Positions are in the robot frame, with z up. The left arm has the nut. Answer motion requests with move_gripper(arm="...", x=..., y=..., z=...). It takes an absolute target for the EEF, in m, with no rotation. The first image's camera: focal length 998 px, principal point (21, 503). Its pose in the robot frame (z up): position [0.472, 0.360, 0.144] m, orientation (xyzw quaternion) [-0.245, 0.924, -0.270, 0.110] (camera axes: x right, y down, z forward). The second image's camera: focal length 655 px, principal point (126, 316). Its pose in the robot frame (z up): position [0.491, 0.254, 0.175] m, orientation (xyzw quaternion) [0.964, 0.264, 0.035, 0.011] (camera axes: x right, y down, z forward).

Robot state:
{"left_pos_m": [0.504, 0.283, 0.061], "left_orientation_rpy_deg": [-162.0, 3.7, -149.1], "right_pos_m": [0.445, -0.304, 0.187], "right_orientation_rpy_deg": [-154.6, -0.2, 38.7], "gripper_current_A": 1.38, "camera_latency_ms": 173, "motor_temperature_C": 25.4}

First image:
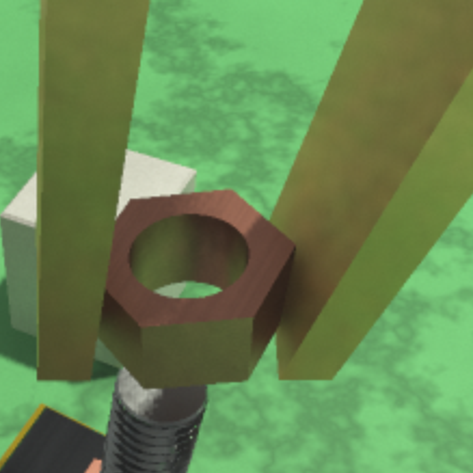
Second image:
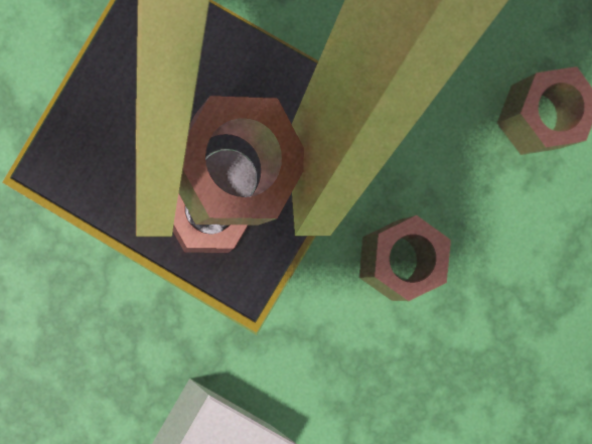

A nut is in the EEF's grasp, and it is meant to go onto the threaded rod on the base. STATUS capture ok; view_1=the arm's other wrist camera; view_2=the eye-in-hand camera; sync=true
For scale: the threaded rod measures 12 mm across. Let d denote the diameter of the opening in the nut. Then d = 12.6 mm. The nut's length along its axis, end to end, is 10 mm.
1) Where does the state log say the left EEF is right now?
[0.504, 0.283, 0.061]
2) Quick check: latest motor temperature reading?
25.4 C
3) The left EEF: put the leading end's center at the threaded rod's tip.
move_gripper(arm="left", x=0.506, y=0.285, z=0.050)
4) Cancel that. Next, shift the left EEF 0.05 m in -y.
move_gripper(arm="left", x=0.504, y=0.233, z=0.061)
